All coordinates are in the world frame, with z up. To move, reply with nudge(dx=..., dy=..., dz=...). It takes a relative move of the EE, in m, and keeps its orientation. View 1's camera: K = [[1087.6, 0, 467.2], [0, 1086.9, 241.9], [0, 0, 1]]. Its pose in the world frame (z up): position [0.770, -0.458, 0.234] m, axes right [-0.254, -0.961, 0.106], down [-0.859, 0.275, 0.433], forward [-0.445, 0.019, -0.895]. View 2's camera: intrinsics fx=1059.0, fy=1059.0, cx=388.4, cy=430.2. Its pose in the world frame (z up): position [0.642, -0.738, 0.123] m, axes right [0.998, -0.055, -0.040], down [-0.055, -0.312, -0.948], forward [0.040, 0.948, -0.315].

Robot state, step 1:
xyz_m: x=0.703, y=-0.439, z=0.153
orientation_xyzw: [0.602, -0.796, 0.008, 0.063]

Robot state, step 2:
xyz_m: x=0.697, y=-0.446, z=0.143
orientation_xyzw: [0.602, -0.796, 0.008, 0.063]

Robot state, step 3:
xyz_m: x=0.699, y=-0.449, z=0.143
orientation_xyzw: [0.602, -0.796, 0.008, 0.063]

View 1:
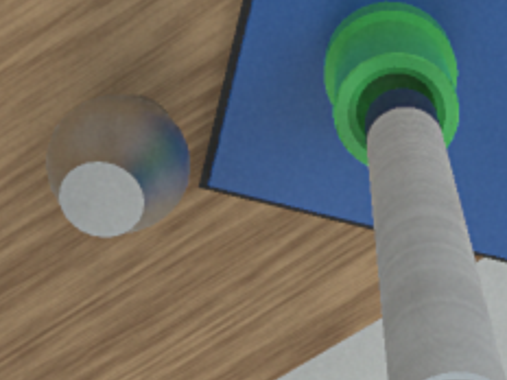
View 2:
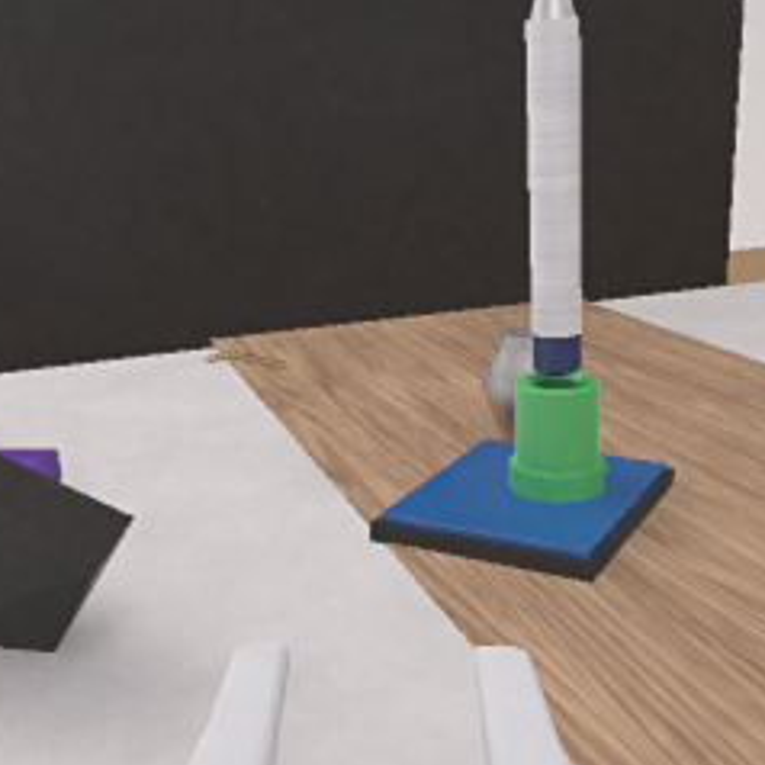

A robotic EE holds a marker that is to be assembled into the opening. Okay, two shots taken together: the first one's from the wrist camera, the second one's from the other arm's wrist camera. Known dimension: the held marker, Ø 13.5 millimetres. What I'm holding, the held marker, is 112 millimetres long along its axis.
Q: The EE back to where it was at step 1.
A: nudge(dx=0.004, dy=0.010, dz=0.010)
